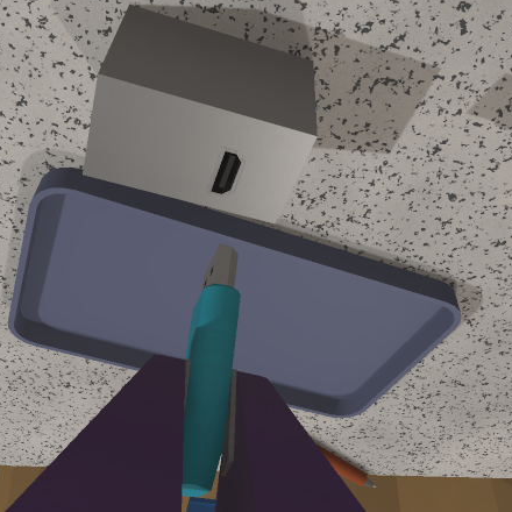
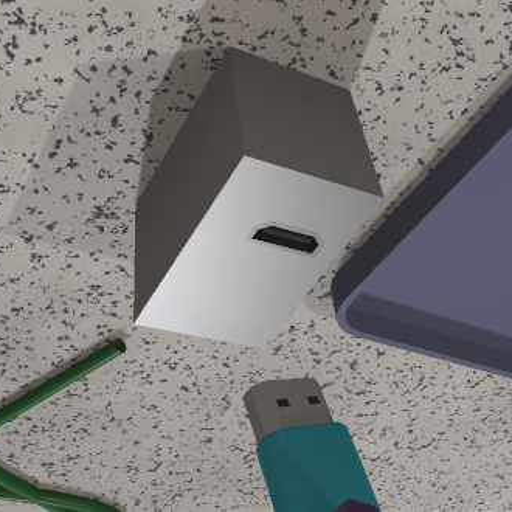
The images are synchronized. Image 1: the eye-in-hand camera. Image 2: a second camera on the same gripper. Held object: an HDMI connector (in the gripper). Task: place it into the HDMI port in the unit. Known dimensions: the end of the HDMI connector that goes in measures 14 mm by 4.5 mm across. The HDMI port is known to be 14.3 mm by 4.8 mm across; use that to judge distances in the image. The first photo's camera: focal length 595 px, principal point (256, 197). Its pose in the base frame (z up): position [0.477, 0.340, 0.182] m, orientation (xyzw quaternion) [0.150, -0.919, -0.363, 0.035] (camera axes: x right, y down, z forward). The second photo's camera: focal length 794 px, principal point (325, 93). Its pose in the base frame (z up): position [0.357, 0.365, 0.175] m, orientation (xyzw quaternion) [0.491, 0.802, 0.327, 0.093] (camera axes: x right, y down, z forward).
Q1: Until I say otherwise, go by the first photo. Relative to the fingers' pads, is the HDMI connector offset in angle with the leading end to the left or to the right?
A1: Left

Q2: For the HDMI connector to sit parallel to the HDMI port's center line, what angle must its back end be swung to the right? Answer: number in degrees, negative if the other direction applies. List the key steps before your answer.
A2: Leading end at (221, 261)
30 mm back along its center line: (200, 409)
If it were straight, that would be at (206, 395)
The difference has a component of 4.1 px to the left
At about 5.77 px/mm, that's 4.1 / 5.77 = 0.7 mm
Its back end leans asin(0.7 / 30) = 1° that way, so its leading end points to the right
Answer: +1

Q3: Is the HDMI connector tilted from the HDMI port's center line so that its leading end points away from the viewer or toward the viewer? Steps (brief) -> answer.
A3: Leading end at (221, 261)
30 mm back along its center line: (200, 409)
If it were straight, that would be at (206, 395)
The difference has a component of 18.6 px away from the viewer
At about 2.86 px/mm, that's 18.6 / 2.86 = 6.5 mm
Its back end leans asin(6.5 / 30) = 13° that way, so its leading end points toward the viewer
Answer: Toward

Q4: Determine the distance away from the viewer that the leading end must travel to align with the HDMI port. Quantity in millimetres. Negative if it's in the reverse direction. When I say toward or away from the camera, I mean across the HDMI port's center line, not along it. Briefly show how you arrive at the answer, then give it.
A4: The first photo: leading end at (221, 261), HDMI port at (226, 174)
The second photo: leading end at (283, 385), HDMI port at (287, 238)
Let g be the gap along the axis, d the offset away from the first photo's camera, and s the offset to the right in the first photo
s ≈ 1.2 mm
In the first photo it looks 18.0 mm out along the axis: 0.65 g + 0.76 d = 18.0
In the second photo it looks -5.0 mm across the axis (right is positive): 0.91 d + 0.42 s = -5.0
Solving: g = 34.8 mm, d = -6.0 mm
Answer: +6.0

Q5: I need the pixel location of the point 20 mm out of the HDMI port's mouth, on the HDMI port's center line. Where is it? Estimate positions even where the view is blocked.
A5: (219, 230)

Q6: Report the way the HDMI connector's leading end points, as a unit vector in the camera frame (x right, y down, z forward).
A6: [0.09, -0.82, 0.57]

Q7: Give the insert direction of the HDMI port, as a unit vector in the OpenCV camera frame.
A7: [0.04, -0.68, 0.73]

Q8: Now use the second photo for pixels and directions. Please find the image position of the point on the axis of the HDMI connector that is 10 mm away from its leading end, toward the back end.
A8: (303, 442)

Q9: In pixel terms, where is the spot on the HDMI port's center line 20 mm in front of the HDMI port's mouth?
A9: (302, 320)

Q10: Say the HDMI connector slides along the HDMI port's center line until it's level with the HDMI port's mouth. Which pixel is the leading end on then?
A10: (261, 231)

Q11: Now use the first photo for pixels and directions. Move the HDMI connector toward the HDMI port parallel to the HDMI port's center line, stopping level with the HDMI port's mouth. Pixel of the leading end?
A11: (233, 156)

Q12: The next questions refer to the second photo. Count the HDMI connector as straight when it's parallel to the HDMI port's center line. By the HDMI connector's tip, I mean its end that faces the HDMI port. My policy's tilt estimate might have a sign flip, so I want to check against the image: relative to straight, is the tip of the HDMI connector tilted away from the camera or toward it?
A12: The tip is tilted toward the camera.

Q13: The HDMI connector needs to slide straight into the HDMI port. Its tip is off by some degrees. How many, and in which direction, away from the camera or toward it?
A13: 6 degrees, toward the camera.

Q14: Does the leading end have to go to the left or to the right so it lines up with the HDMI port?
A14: Right

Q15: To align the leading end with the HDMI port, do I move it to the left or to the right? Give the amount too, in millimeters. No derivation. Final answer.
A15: 5.1 mm right
